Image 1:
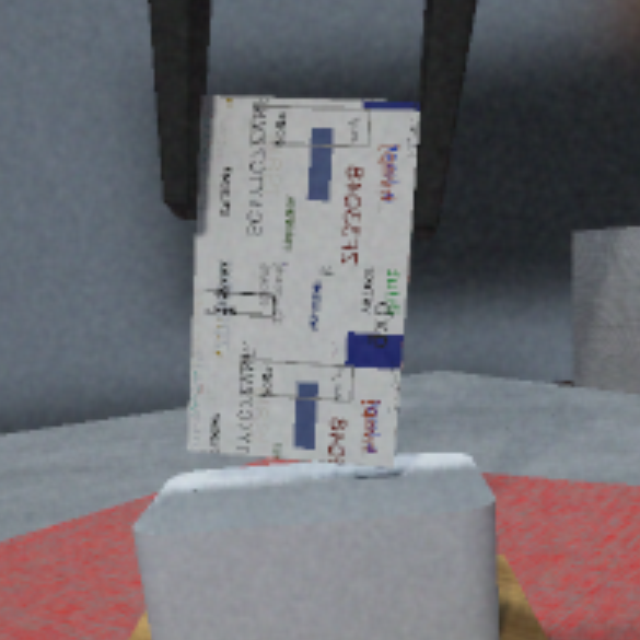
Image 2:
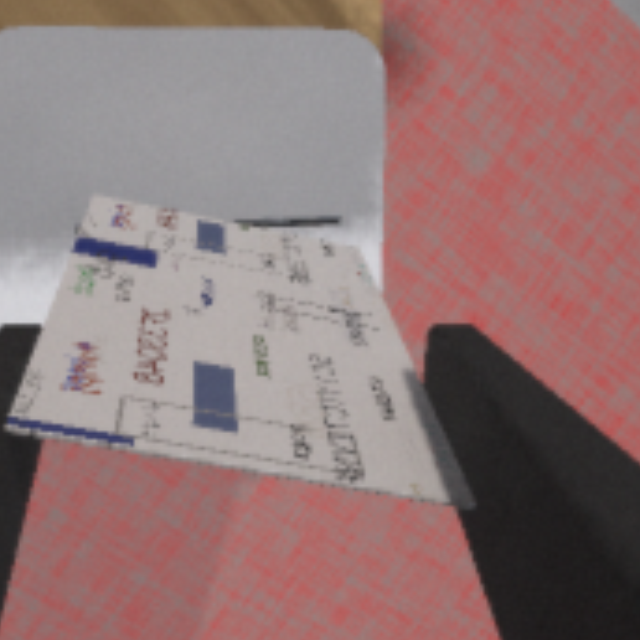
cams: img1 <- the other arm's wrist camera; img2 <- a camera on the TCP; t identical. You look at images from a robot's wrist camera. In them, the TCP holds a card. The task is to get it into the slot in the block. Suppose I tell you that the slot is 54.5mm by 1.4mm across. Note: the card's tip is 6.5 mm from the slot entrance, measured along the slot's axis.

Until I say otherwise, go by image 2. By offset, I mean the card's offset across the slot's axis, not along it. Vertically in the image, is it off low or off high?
High
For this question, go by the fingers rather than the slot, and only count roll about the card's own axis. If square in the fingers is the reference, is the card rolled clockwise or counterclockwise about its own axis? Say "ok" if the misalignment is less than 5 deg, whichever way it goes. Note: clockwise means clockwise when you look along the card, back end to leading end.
clockwise
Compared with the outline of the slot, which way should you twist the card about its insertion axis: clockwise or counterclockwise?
Twist it counterclockwise.
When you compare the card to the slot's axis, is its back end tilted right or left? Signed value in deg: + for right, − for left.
-9
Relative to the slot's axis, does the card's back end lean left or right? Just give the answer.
left
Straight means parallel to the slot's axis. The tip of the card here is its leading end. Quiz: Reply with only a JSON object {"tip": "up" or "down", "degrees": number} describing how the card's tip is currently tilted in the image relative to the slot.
{"tip": "up", "degrees": 10}
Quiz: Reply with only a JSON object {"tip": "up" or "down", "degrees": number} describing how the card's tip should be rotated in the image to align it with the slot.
{"tip": "down", "degrees": 10}
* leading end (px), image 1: (289, 459)
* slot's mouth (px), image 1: (301, 482)
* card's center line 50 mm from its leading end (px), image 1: (300, 255)
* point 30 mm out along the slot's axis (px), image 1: (288, 364)
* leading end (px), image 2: (228, 223)
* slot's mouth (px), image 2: (211, 227)
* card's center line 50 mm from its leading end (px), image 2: (236, 331)
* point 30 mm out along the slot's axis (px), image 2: (239, 253)
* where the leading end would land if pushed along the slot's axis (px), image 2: (222, 218)
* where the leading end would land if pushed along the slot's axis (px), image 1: (292, 484)
